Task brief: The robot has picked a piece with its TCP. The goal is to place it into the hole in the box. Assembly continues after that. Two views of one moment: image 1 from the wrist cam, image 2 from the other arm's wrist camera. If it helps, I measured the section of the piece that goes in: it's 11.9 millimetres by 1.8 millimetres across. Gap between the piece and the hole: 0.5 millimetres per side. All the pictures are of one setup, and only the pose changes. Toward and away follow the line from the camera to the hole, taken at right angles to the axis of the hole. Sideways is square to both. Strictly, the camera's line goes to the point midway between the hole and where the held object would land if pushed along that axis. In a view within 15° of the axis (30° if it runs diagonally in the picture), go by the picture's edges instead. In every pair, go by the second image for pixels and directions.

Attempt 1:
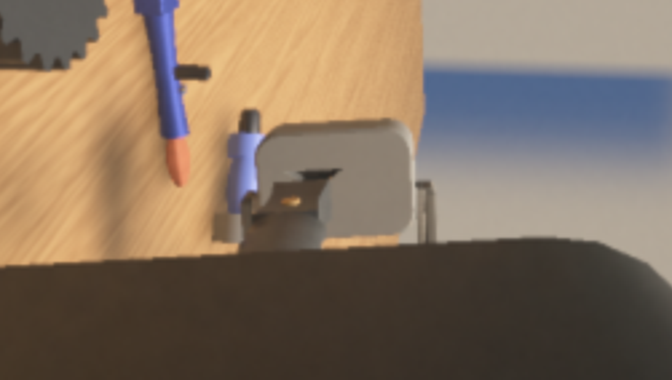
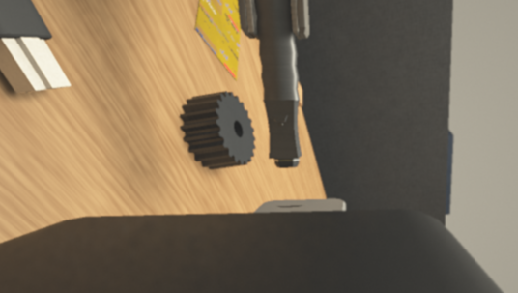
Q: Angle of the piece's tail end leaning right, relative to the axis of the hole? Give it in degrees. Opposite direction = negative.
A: 0
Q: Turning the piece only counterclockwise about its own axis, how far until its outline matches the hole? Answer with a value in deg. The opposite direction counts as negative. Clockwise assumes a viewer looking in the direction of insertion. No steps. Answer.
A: 0

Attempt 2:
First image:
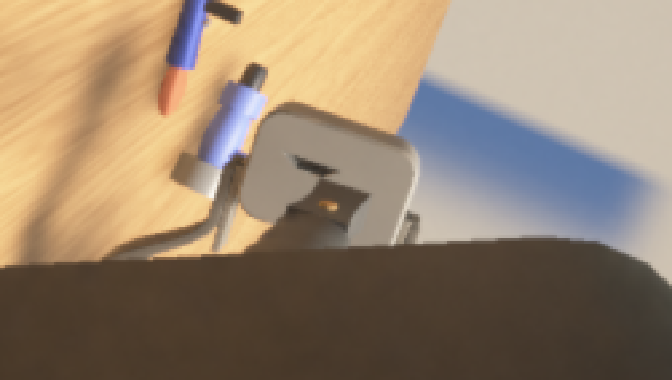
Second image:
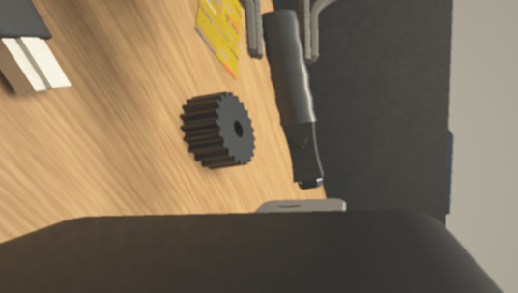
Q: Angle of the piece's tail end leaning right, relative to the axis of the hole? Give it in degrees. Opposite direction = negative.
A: -7
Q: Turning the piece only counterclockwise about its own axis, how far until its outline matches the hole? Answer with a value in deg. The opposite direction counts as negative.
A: -3

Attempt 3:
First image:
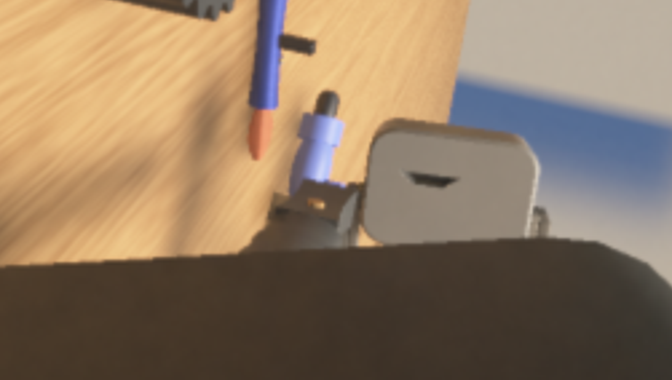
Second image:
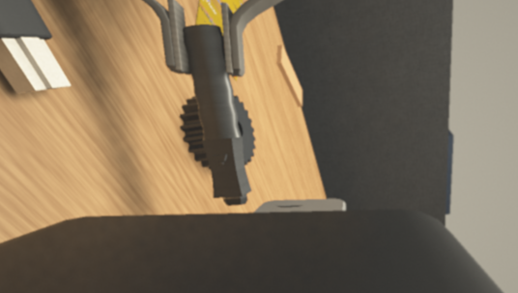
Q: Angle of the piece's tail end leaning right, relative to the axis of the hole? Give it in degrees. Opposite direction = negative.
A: -3
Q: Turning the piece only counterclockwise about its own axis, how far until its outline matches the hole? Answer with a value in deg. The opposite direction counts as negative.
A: 4

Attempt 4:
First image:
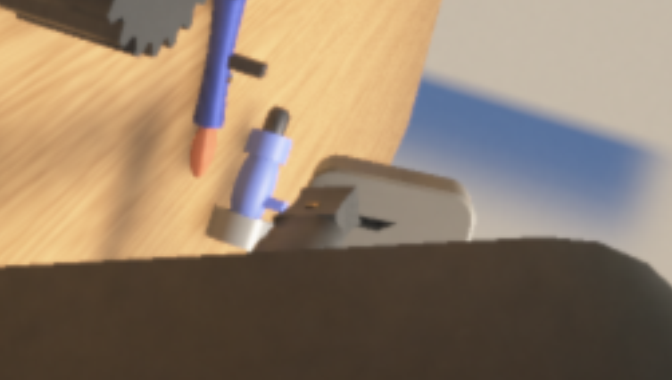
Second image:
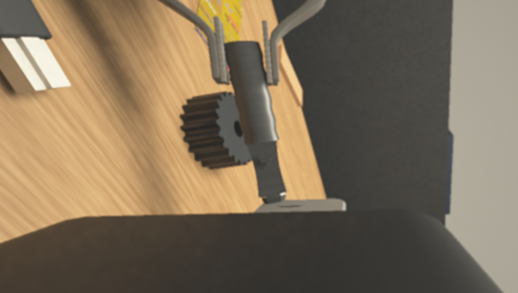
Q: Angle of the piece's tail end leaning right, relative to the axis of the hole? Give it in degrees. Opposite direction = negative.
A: -6
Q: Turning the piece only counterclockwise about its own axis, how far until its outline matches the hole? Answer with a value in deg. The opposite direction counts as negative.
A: -16
